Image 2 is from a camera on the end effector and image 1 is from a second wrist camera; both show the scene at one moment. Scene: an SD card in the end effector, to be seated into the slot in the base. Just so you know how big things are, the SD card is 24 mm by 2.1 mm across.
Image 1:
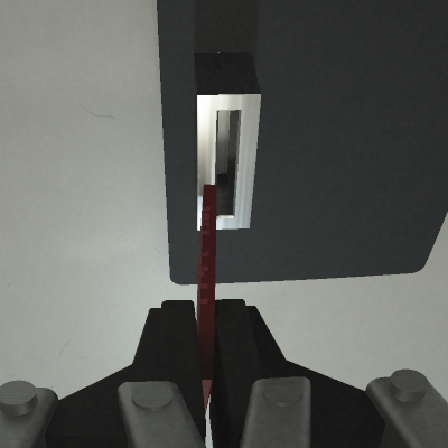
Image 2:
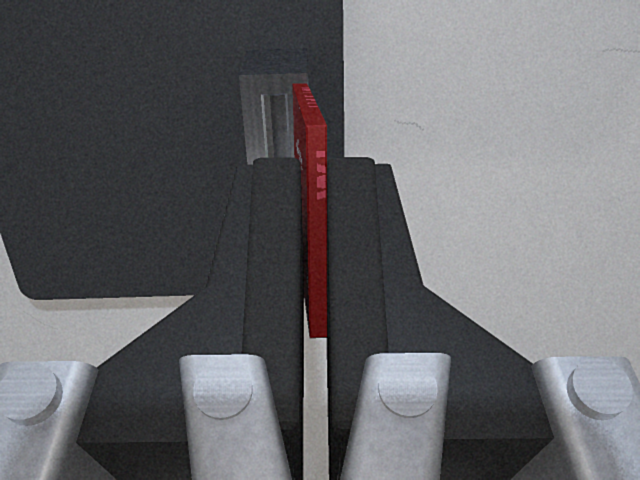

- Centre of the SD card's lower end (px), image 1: [206, 223]
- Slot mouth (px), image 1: [226, 168]
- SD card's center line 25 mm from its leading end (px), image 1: [202, 359]
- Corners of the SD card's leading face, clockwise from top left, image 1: [203, 183], [216, 184], [209, 257], [198, 256]
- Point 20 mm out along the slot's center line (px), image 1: [237, 253]
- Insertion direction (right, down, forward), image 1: [-0.02, -0.70, 0.71]
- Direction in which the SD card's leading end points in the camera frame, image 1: [0.05, -0.83, 0.56]
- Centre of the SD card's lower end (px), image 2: [301, 164]
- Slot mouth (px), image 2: [279, 169]
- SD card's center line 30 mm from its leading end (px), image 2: [316, 232]
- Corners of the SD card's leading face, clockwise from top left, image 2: [292, 83], [306, 83], [309, 237], [296, 238]
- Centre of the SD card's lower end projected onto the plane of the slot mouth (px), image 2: [302, 140]
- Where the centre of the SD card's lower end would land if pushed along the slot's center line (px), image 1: [204, 189]

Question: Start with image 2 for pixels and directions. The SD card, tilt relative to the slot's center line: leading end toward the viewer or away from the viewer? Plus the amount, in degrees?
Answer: Away, 11°

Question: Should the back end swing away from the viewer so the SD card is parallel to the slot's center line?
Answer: Yes

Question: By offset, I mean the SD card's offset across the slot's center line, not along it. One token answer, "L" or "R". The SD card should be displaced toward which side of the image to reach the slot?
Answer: L

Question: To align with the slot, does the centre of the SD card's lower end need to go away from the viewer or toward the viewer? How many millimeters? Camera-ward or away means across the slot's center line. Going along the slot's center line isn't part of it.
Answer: Away, 5.4 mm

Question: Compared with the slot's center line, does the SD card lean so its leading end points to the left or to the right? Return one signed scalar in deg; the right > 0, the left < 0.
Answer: -3

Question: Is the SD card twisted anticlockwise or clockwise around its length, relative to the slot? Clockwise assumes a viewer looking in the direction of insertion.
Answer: Clockwise

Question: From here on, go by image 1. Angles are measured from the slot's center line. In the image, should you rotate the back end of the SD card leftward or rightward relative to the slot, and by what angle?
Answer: Rightward, 5°

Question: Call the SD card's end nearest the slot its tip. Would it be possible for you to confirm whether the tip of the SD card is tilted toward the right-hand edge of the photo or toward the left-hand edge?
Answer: It is tilted toward the right-hand edge.
